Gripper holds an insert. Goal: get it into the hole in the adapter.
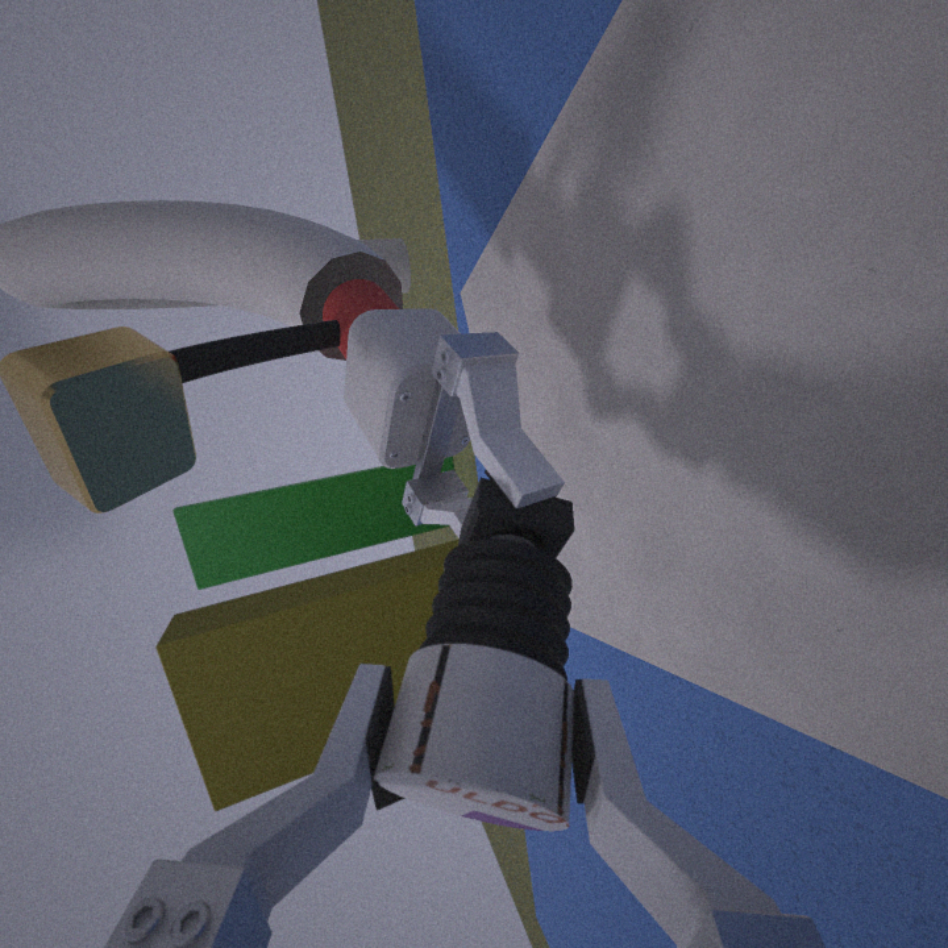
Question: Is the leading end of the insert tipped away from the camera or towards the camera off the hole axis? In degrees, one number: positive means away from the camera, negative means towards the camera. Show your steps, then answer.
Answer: Leading end at x=510, y=551
50 mm back along its center line: x=487, y=691
If it were straight, that would be at x=504, y=690
The difference has a component of 3.2 px away from the camera
At about 1.42 px/mm, that's 3.2 / 1.42 = 2.3 mm
Its tail end leans asin(2.3 / 50) = 3° that way, so its leading end points towards the camera
Answer: -3

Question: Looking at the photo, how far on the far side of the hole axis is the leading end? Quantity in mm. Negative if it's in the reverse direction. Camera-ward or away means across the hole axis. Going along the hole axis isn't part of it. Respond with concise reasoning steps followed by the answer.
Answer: Leading end at x=510, y=551, hole at x=516, y=548
Gap along the axis ≈ 4.1 mm
Pushed straight in, it lands at x=511, y=543
Its miss has a component of 4.8 px towards the camera
Scale that way ≈ 1.67 px/mm
Offset = 4.8 / 1.67 = 2.9 mm
Answer: -2.9

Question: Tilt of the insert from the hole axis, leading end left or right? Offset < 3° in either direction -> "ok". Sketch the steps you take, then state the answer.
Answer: Leading end at x=510, y=551
50 mm back along its center line: x=487, y=691
If it were straight, that would be at x=504, y=690
The difference has a component of 16.7 px left
At about 3.46 px/mm, that's 16.7 / 3.46 = 4.8 mm
Its tail end leans asin(4.8 / 50) = 6° that way, so its leading end points right
Answer: right

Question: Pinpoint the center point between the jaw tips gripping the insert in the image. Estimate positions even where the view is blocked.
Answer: x=481, y=696

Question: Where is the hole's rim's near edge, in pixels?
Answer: x=517, y=527

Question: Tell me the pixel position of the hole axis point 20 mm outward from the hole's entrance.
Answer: x=514, y=594

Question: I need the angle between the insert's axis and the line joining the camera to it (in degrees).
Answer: 55°

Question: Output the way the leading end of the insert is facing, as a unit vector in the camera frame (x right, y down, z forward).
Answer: [0.19, -0.70, 0.68]

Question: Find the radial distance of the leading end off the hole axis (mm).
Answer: 3.6 mm
